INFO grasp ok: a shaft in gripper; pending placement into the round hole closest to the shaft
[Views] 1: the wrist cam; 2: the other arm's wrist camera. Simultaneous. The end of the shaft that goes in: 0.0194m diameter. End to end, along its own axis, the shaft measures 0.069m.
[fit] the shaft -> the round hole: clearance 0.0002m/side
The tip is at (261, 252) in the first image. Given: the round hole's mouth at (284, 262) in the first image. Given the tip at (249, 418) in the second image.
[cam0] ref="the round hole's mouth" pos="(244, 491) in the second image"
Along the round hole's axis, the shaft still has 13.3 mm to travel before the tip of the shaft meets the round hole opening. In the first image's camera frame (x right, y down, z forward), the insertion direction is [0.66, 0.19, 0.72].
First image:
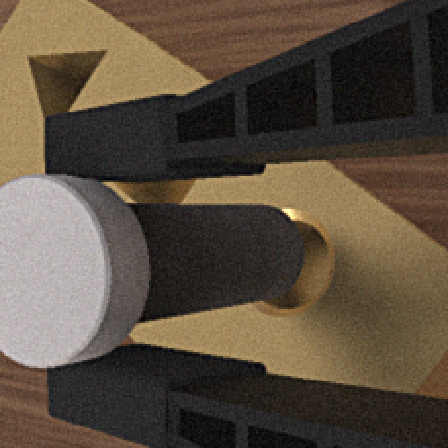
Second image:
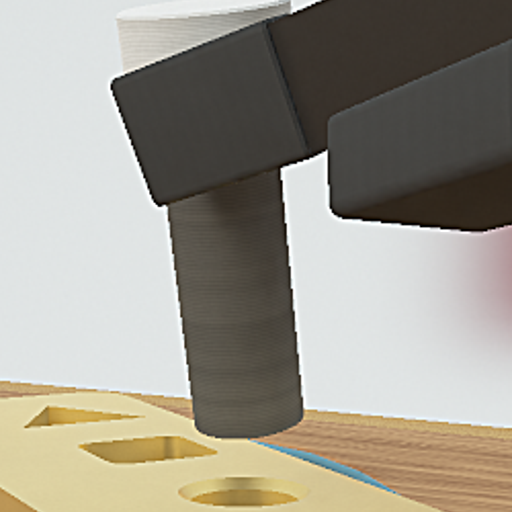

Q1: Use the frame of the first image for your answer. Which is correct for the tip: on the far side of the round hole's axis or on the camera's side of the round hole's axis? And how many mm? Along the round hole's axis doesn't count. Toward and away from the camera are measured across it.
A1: camera's side, 1.1 mm

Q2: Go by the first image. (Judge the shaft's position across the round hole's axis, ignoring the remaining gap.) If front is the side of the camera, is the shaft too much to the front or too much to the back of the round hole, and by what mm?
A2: Too much to the front, 1.1 mm.

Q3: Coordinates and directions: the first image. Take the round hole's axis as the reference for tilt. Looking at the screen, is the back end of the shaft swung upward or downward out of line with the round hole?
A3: downward

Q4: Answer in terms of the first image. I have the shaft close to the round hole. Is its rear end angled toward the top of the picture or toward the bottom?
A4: Bottom
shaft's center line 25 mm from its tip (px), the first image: (197, 258)
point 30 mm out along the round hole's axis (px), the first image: (216, 237)
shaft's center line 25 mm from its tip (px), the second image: (233, 280)
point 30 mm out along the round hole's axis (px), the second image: (243, 323)
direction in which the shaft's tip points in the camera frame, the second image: [0.09, 0.91, 0.40]
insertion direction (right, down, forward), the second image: [-0.01, 0.97, 0.23]
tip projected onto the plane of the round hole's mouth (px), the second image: (249, 492)
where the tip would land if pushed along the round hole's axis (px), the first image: (289, 263)
